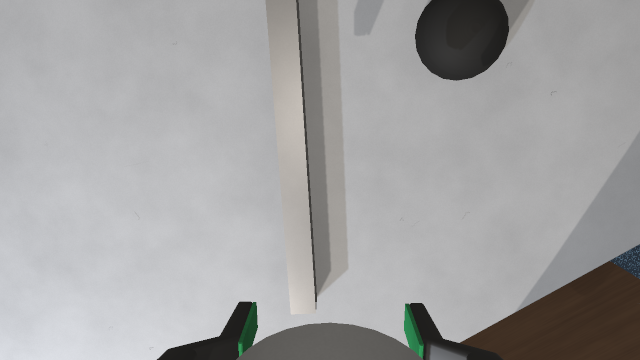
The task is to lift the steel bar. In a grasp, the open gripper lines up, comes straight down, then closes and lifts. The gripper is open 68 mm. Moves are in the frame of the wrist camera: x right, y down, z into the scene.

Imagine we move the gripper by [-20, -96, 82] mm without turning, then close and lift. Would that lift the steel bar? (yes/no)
yes

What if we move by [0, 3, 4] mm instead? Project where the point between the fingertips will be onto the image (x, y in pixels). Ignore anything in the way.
[330, 318]

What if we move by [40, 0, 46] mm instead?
[396, 287]
